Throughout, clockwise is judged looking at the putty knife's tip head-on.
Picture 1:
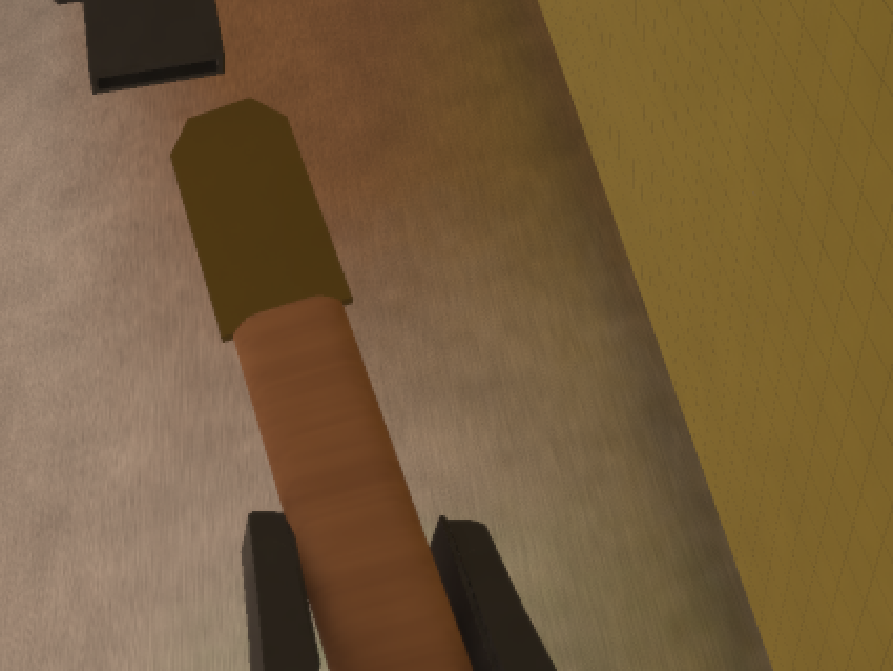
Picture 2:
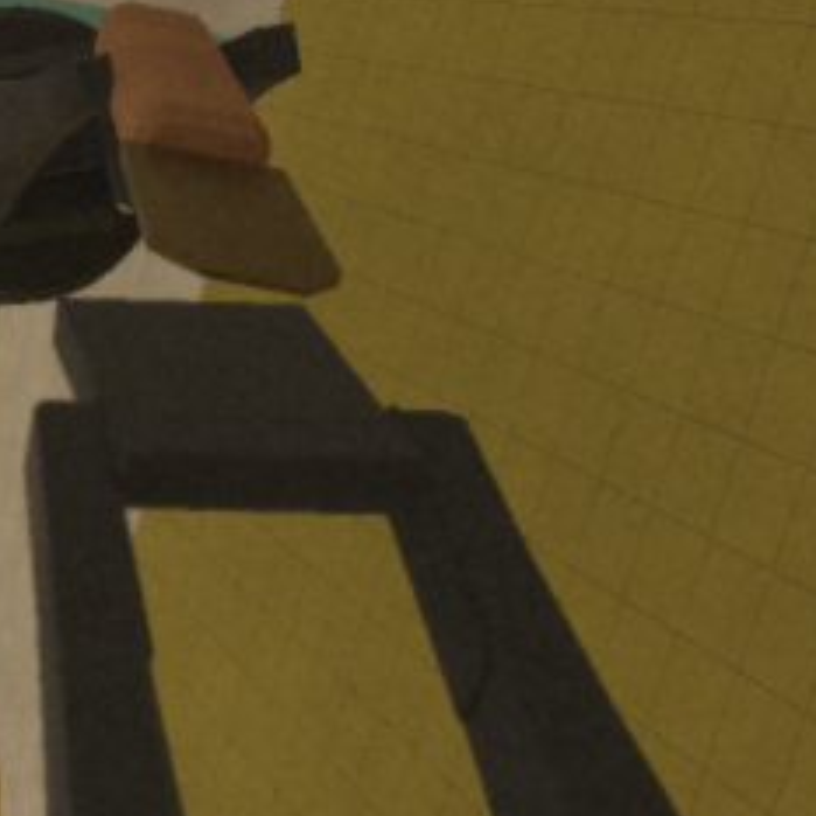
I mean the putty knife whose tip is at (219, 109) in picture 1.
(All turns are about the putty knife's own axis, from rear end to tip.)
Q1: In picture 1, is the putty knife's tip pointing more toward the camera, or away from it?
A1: Away

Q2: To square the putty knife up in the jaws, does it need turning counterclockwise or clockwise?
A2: Counterclockwise
